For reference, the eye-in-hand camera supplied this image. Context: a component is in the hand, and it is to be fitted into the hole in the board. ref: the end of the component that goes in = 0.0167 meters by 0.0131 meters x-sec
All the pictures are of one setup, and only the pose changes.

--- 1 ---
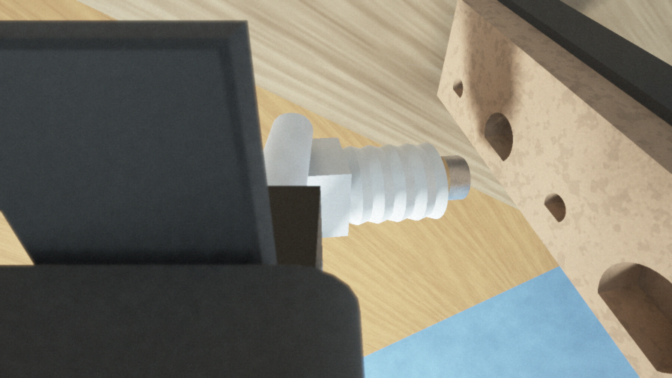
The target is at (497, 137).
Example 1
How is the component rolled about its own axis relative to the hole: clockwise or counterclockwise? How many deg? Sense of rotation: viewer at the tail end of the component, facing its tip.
Counterclockwise, 12°
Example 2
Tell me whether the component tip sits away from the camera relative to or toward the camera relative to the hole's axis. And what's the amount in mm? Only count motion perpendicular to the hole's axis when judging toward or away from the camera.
Away, 7 mm
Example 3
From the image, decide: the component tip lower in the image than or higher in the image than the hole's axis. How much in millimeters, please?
Lower, 13 mm

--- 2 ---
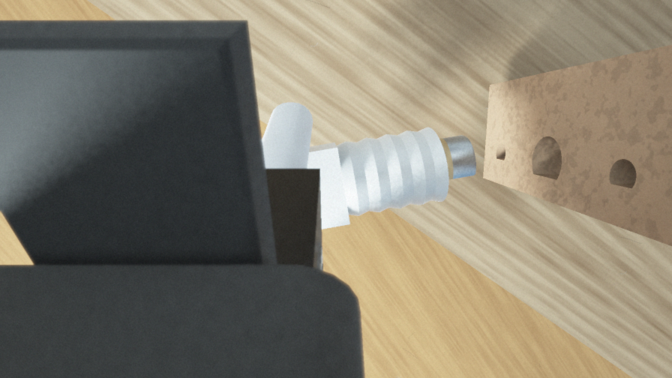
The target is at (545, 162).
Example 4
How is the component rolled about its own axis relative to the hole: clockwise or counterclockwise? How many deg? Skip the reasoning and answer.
0°
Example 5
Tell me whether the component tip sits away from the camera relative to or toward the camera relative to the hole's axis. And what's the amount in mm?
Away, 1 mm
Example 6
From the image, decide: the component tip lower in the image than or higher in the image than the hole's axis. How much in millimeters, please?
Higher, 1 mm

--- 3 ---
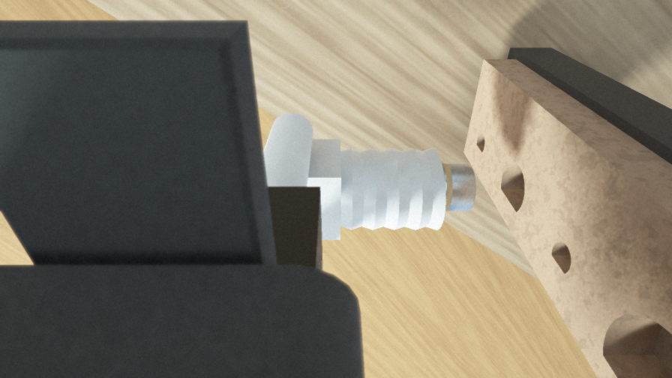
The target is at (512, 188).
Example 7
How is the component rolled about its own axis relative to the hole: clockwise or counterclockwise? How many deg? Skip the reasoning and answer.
0°
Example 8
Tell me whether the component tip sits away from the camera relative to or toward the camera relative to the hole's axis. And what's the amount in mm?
0 mm
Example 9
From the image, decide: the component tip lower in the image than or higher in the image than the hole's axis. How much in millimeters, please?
0 mm

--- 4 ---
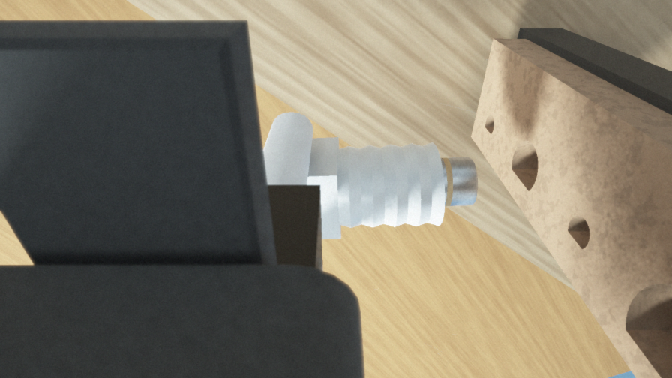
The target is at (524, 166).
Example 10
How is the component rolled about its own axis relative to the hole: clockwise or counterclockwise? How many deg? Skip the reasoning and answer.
0°
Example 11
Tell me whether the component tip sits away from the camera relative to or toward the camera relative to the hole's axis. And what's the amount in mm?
0 mm
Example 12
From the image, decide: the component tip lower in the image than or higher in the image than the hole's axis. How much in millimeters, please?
Lower, 5 mm

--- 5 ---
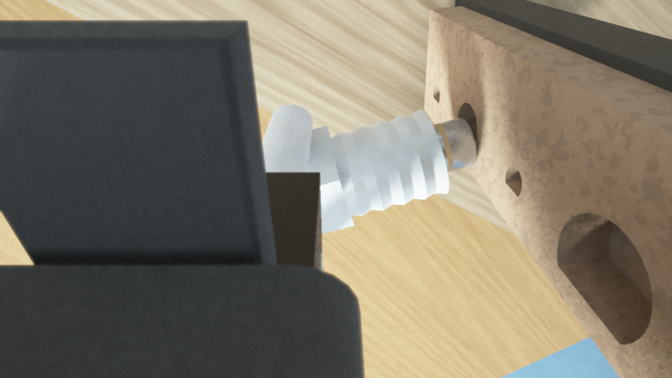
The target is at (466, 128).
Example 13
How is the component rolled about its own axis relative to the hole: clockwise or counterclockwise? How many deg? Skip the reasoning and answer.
Clockwise, 16°
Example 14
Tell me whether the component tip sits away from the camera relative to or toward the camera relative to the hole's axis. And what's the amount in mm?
Toward, 3 mm
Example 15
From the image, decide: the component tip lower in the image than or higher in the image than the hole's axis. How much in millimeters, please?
Lower, 4 mm

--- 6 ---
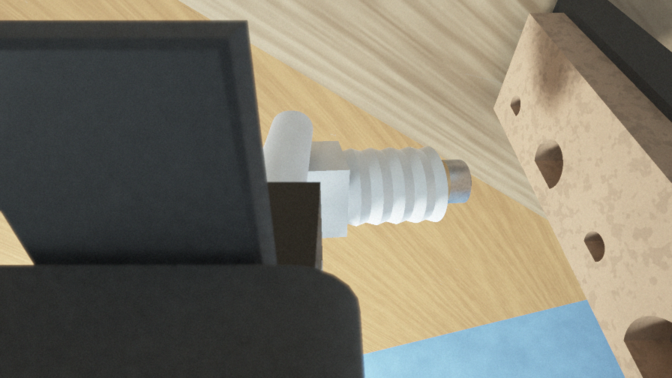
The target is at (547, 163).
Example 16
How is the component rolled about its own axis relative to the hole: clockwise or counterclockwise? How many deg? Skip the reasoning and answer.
Counterclockwise, 20°
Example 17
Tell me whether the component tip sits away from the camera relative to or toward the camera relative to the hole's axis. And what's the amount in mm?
Away, 7 mm
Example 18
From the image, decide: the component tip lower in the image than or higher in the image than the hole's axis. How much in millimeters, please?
Lower, 6 mm
